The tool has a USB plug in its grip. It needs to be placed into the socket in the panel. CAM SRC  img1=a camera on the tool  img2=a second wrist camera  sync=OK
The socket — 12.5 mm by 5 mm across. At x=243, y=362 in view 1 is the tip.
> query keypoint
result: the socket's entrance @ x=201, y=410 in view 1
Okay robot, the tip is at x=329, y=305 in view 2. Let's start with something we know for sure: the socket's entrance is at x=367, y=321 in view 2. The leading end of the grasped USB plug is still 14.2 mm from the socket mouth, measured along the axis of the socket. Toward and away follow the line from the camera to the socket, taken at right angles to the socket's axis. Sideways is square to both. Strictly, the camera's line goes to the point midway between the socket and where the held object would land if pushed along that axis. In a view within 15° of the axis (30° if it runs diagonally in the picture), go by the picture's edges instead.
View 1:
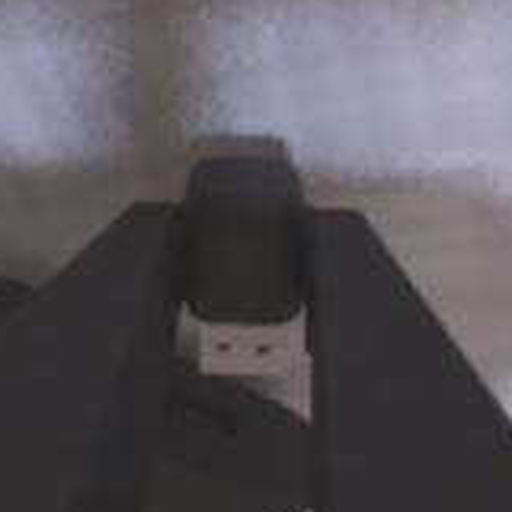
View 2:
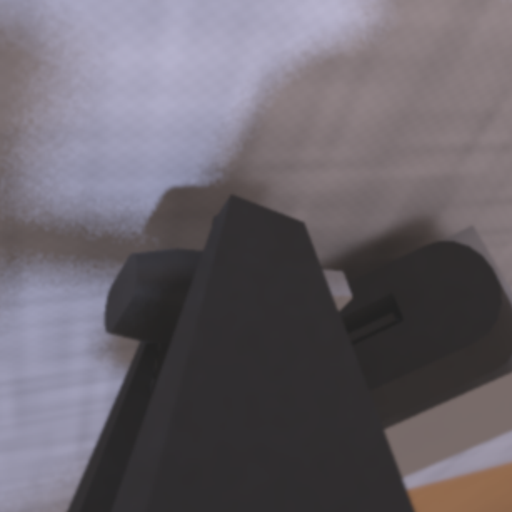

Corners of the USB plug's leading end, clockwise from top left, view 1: x=202, y=348, x=287, y=351, x=286, y=377, x=199, y=374
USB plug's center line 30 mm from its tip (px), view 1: x=244, y=204
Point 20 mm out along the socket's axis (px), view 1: x=279, y=344
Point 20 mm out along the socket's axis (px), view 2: x=324, y=284
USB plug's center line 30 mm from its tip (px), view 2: x=153, y=295
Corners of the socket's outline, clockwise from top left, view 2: x=331, y=322, x=392, y=292, x=404, y=320, x=340, y=350
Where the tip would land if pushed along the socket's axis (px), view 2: x=358, y=329
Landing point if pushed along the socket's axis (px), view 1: x=190, y=409
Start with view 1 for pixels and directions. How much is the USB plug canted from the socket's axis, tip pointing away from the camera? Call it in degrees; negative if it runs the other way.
+19.1
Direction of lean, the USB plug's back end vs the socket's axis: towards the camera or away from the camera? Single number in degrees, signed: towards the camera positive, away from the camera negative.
+19.1
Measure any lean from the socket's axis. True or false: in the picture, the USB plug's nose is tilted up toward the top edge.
False
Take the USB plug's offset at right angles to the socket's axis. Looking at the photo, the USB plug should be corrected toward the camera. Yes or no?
No
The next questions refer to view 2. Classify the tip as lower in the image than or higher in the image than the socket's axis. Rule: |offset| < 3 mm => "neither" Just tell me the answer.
neither
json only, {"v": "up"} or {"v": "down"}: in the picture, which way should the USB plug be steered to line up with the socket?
{"v": "up"}
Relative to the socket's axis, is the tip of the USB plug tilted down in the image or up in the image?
Up
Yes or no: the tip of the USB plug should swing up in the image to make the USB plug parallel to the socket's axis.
No
